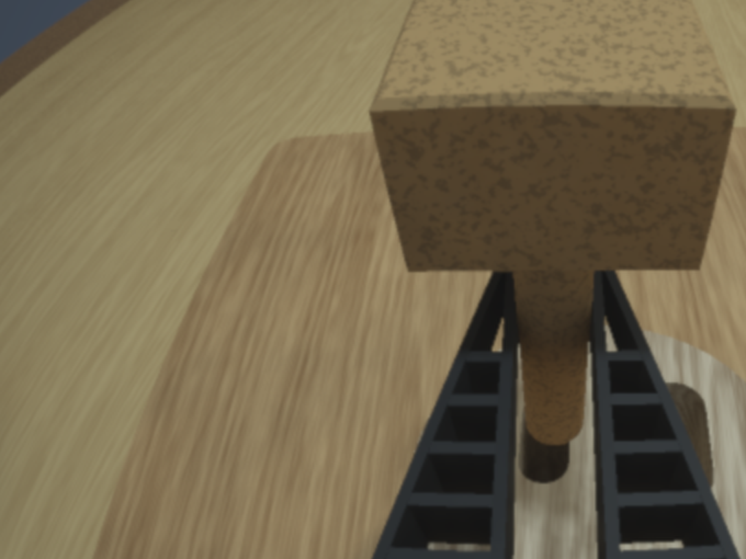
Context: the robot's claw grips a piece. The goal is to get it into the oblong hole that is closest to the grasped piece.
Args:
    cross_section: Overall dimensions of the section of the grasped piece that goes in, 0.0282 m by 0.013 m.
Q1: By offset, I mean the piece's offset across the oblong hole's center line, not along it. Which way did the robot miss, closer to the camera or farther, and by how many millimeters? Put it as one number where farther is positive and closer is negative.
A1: -6 mm
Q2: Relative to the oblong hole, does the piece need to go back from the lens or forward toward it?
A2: Back from the lens, 6 mm.
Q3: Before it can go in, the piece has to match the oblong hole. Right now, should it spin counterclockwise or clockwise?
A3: clockwise
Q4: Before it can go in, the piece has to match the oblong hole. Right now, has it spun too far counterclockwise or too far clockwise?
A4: counterclockwise
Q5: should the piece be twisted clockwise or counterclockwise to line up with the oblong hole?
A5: clockwise
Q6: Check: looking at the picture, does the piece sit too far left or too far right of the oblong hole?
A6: Too far right
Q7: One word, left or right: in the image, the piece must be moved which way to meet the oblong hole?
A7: left
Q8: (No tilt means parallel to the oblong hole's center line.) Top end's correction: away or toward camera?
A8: away
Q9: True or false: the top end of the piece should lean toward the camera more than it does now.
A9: False
